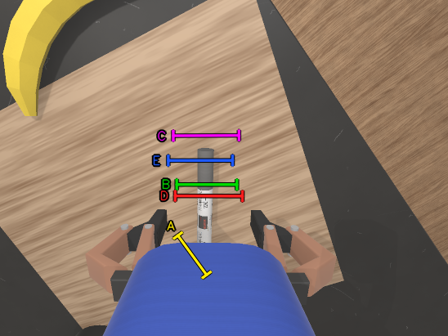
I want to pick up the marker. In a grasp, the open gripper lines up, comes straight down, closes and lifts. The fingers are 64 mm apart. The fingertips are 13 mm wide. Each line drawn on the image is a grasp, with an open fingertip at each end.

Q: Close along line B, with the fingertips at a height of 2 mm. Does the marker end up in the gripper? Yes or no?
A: Yes
